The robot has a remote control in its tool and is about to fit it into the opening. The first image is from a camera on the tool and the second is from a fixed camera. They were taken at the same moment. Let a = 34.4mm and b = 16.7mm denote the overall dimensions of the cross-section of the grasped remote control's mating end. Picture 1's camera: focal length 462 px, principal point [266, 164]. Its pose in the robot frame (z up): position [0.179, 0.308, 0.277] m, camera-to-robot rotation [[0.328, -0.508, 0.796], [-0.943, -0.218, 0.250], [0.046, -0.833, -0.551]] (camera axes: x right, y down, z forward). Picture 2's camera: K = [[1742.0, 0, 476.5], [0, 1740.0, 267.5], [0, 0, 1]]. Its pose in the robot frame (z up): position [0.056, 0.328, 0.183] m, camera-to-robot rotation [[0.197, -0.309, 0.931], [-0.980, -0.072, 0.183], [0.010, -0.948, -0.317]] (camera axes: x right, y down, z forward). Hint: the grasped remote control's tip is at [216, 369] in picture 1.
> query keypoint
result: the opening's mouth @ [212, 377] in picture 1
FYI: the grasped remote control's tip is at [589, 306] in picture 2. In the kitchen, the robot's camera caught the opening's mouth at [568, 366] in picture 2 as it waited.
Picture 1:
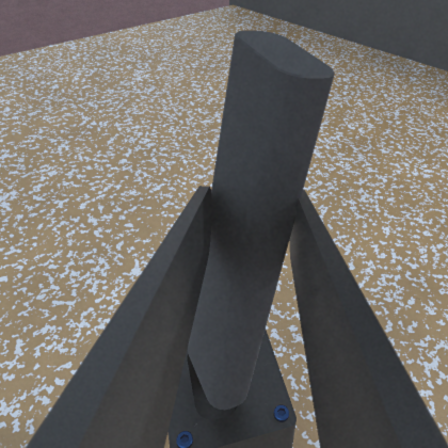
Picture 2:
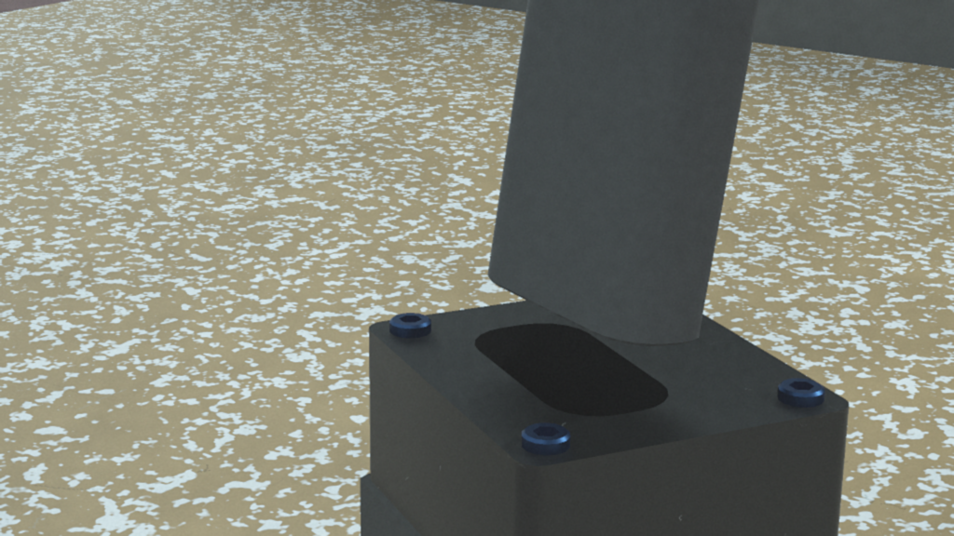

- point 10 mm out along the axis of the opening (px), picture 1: [211, 363]
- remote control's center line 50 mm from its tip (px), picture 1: [234, 282]
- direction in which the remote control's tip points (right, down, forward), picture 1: [-0.18, 0.84, 0.50]
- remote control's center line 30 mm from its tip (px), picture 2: [625, 91]
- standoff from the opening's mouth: 9.9 mm
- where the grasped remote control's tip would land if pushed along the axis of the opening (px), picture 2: [587, 373]
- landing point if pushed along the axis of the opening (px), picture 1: [216, 383]

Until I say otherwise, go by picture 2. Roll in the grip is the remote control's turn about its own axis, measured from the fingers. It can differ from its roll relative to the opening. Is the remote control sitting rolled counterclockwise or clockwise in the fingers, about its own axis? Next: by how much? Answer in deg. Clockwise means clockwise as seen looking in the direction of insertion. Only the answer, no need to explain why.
counterclockwise, 28°

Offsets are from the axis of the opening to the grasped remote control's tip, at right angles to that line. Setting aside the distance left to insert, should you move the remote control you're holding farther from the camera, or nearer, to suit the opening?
Farther

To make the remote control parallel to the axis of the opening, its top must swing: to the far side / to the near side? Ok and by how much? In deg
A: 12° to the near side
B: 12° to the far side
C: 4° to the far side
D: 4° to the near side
D

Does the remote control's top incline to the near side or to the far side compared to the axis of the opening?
far side

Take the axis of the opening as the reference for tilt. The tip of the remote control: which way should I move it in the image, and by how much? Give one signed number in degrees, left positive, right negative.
-7°

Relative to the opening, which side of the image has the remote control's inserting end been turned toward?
Left

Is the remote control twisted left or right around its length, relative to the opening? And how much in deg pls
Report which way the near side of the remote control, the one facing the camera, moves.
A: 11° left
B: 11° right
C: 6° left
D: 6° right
B

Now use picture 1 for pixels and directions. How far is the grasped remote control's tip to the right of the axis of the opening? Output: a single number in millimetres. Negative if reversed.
1.9

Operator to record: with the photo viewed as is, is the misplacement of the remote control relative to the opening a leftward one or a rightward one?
Rightward
